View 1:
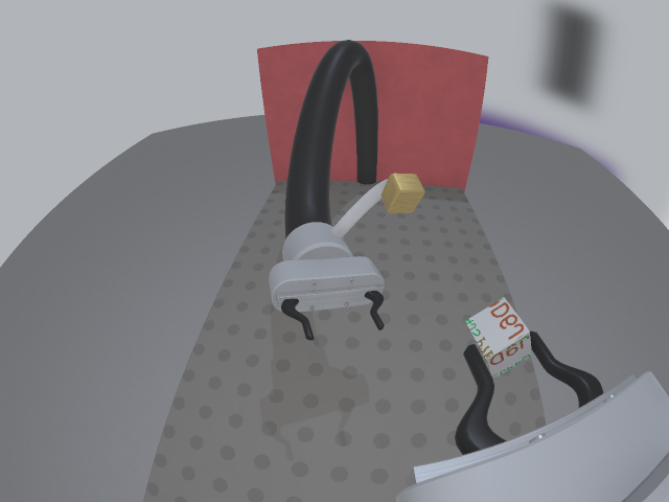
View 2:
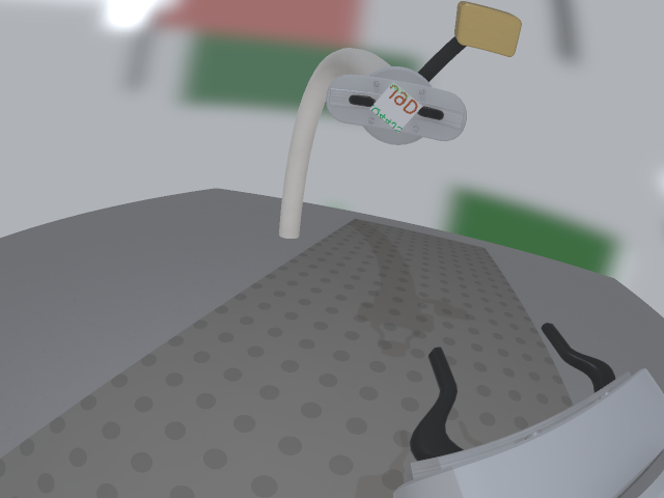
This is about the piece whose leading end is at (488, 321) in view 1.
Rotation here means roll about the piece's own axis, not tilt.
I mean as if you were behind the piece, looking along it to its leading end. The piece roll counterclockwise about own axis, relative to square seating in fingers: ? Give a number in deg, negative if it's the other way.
31
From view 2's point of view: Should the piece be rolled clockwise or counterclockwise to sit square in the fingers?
counterclockwise
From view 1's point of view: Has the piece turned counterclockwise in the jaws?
yes
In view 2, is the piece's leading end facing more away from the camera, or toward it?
toward
